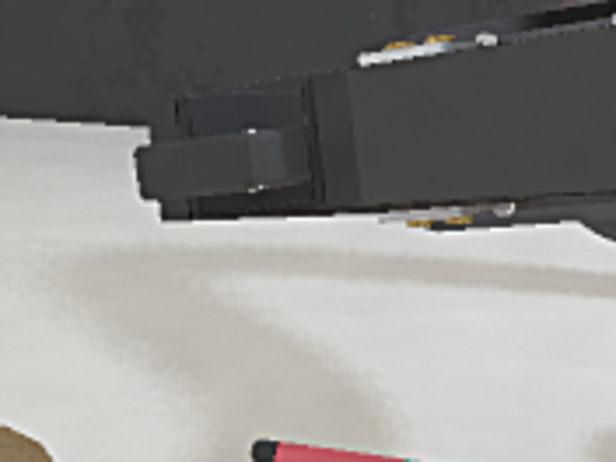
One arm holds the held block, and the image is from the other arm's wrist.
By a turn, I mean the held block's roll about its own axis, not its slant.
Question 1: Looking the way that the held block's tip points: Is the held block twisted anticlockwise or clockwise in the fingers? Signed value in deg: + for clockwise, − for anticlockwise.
0

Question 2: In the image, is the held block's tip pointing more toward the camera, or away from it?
Toward

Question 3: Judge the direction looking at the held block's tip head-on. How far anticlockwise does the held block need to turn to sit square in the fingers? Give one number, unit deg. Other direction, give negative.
0
